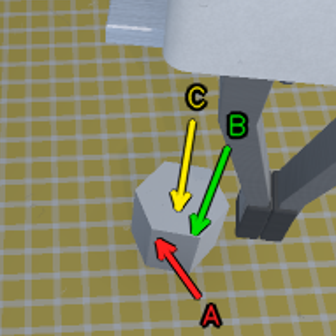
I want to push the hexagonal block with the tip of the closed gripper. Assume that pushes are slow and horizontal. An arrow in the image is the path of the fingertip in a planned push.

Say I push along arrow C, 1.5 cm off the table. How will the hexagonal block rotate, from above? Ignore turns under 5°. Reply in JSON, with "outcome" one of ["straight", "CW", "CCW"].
{"outcome": "straight"}
